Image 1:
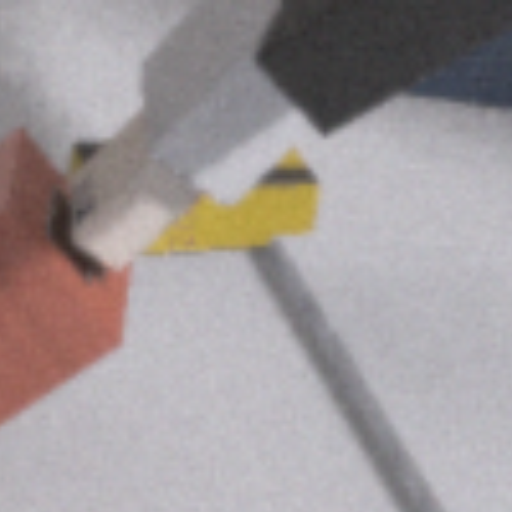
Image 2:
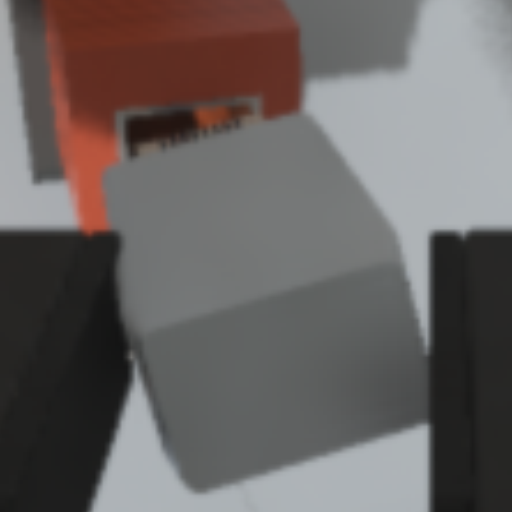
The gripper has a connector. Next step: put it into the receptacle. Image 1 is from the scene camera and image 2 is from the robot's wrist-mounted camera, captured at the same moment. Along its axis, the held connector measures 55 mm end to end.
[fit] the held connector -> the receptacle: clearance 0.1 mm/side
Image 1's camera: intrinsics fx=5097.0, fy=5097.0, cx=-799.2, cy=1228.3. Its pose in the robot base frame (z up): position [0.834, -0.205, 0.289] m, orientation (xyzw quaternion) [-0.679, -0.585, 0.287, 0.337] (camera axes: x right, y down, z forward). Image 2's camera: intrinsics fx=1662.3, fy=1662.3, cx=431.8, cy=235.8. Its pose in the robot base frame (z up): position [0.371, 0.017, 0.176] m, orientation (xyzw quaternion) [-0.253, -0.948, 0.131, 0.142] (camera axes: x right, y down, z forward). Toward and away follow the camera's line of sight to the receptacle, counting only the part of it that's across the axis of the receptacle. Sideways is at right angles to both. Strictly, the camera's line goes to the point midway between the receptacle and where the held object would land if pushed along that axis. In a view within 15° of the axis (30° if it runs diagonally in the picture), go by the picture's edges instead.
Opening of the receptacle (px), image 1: (71, 234)
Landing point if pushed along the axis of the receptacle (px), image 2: (203, 153)
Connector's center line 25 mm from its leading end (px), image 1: (245, 74)
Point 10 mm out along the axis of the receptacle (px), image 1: (144, 184)
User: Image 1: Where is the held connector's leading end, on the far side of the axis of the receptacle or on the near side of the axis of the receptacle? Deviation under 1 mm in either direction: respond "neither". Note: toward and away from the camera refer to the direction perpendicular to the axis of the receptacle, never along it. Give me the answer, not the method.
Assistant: Far side
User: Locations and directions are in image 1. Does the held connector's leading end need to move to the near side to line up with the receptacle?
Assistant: Yes
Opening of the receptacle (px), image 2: (190, 143)
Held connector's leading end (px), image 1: (92, 227)
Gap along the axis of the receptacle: 2.0 mm
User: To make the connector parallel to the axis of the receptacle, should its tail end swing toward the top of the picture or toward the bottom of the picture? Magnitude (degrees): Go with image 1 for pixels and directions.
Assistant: Down, 10.0°
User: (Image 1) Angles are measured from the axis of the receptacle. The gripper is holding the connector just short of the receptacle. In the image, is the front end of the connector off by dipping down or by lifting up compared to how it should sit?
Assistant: down
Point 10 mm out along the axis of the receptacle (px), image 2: (209, 191)
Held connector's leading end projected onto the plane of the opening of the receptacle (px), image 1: (78, 237)
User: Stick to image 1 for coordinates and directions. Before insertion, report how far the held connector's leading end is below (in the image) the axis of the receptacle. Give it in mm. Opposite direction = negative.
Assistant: 0.7
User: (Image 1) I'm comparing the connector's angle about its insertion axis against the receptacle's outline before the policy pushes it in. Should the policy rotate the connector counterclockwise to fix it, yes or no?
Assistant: No.
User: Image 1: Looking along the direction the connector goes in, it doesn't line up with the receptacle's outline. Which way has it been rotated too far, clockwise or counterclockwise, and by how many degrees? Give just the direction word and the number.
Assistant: counterclockwise 10.7
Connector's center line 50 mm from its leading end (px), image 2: (283, 351)
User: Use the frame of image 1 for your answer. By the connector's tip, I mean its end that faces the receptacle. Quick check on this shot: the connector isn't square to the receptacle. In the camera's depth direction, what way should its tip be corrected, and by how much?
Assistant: Toward the camera, 7.2°
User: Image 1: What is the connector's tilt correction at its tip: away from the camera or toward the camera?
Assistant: The tip needs 7.2° toward the camera.
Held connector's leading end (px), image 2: (207, 162)
